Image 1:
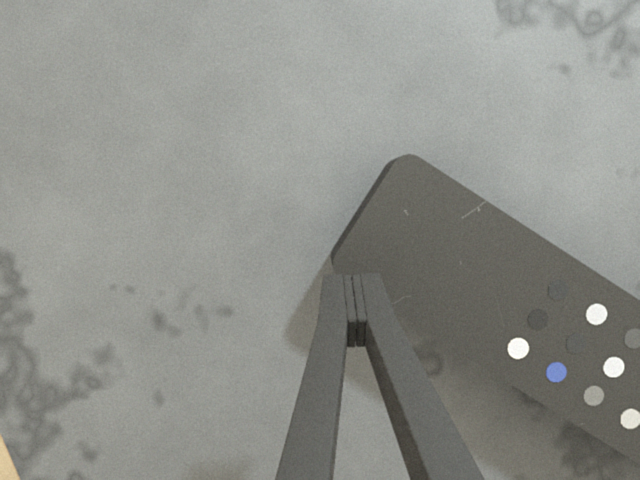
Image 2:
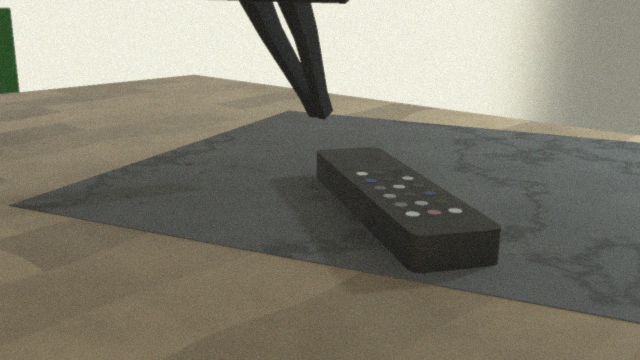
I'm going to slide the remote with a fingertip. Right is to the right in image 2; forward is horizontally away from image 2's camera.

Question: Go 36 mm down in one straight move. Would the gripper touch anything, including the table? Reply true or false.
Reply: true
